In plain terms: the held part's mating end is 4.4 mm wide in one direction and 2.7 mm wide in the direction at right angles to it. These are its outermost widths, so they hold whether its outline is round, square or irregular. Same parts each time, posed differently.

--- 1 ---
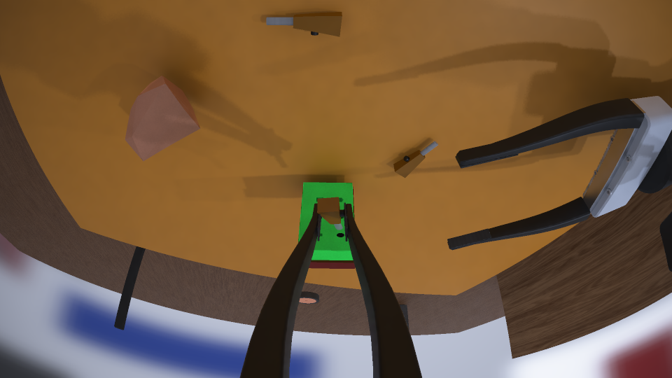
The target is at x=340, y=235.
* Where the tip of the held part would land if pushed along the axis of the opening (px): x=338, y=235
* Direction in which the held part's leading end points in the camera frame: [0.16, 0.44, 0.88]

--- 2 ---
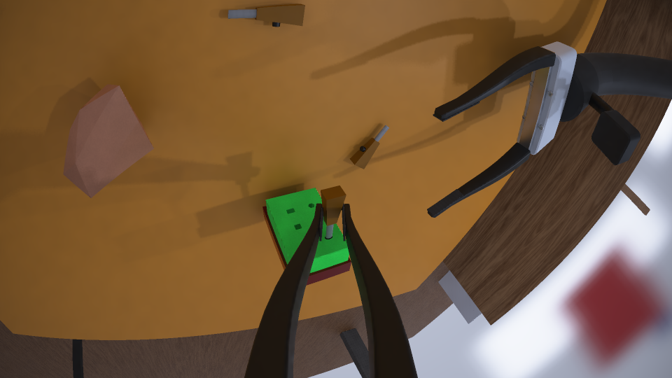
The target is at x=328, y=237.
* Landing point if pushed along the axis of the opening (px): x=328, y=237
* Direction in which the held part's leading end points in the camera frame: [-0.08, 0.74, 0.67]

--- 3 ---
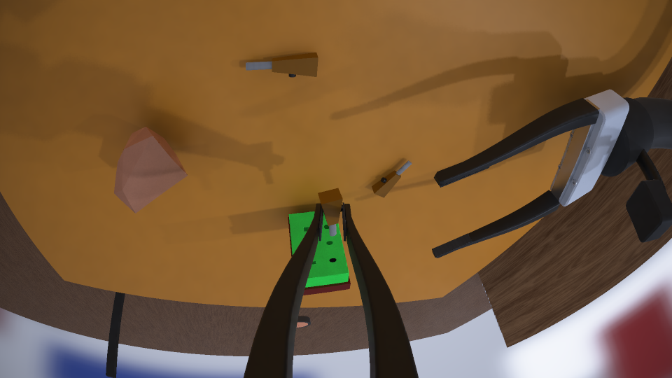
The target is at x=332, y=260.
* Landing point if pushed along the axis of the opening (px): x=332, y=257
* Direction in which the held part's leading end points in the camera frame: [0.03, 0.66, 0.75]

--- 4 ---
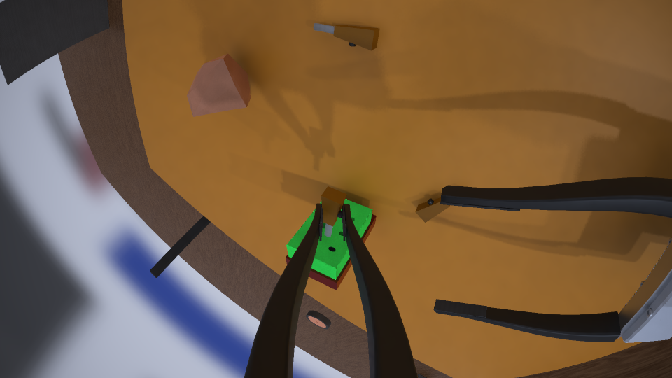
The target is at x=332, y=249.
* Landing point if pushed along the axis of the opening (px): x=327, y=246
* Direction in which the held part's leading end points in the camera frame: [-0.12, 0.68, 0.72]

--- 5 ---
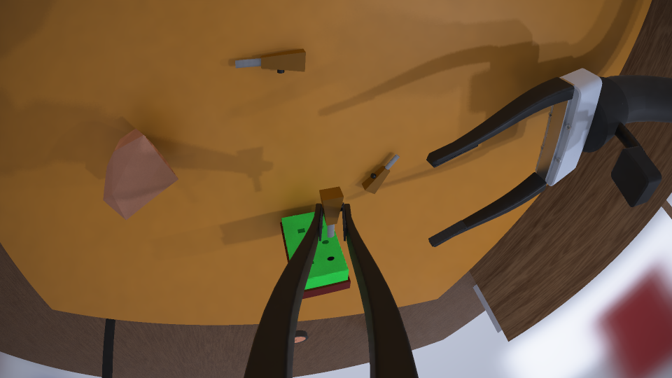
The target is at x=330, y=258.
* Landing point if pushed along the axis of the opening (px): x=330, y=258
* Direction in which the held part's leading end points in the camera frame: [-0.03, 0.72, 0.70]

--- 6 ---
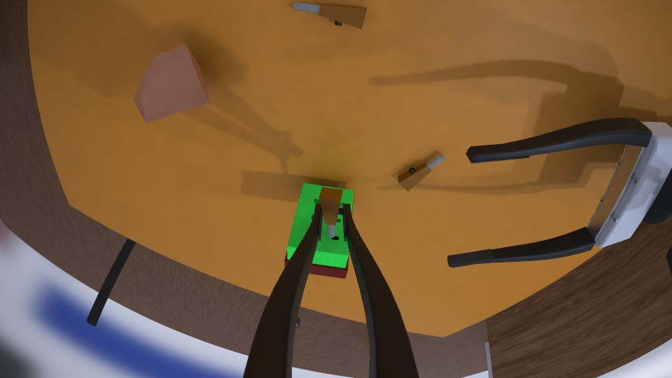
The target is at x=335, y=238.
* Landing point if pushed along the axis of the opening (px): x=330, y=237
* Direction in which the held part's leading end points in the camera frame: [-0.02, 0.71, 0.70]

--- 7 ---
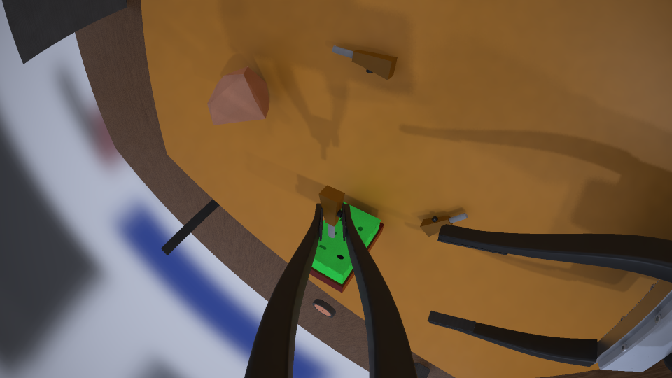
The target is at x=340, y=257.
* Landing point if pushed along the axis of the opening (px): x=331, y=258
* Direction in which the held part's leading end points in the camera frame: [-0.02, 0.71, 0.70]

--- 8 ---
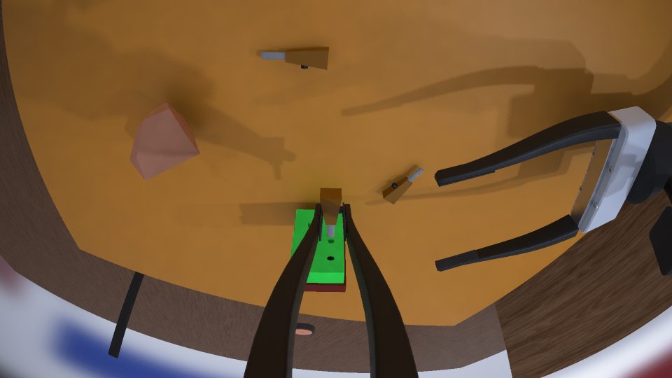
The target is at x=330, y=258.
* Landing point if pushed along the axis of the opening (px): x=330, y=258
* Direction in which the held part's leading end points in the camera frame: [-0.02, 0.71, 0.70]
